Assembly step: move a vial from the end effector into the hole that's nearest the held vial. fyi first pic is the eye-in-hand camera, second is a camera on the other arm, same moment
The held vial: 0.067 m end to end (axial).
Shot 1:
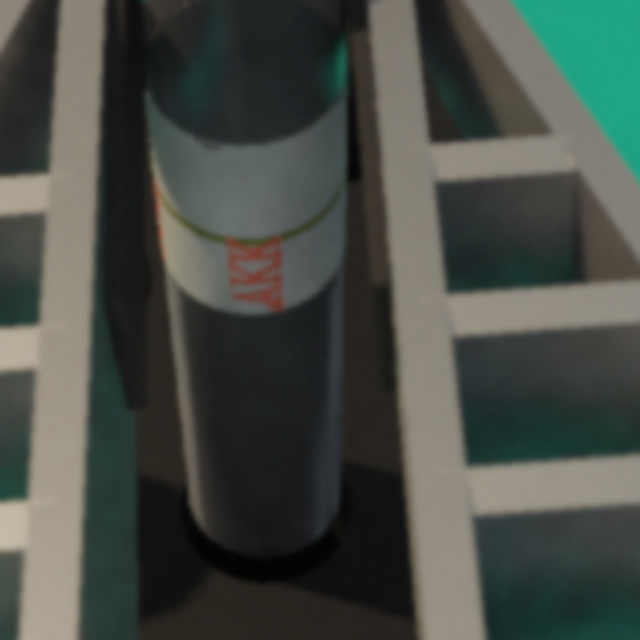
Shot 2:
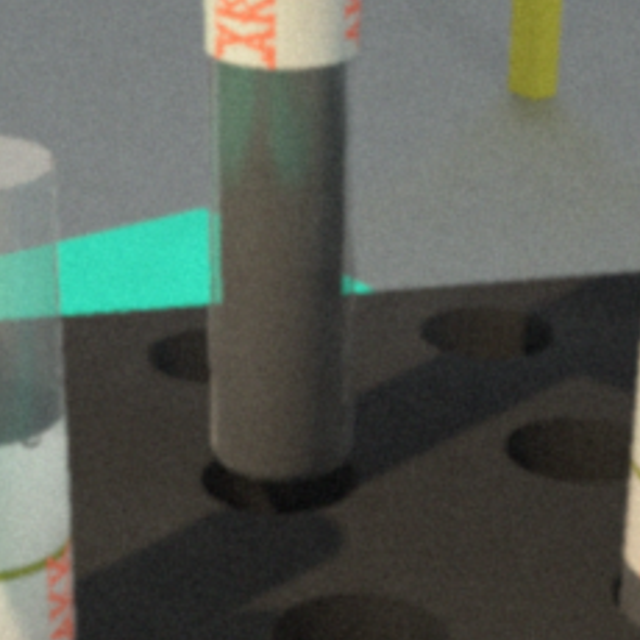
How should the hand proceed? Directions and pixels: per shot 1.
It's lined up and straight, so guide it straight in.

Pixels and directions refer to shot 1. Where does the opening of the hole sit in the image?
x=265, y=506

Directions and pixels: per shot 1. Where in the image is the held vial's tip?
x=265, y=494

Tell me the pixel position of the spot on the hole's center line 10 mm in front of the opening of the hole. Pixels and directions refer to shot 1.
x=263, y=441

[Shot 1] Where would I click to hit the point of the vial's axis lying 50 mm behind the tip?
x=245, y=69

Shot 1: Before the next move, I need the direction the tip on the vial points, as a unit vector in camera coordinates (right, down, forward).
[0.00, 0.55, 0.83]

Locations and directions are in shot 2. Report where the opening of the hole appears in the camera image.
x=279, y=478

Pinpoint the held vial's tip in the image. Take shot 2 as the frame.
x=282, y=453

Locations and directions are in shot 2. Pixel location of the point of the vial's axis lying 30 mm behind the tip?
x=282, y=94

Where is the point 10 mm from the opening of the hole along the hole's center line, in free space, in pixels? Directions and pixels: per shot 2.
x=279, y=365

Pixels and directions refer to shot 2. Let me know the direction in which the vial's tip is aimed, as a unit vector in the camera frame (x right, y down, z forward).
[-0.02, 0.90, 0.43]

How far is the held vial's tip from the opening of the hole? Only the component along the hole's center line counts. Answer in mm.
2.3 mm

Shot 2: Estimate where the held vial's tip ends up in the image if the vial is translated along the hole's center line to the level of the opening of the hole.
x=281, y=478

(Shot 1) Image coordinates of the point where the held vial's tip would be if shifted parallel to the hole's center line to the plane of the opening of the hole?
x=266, y=509
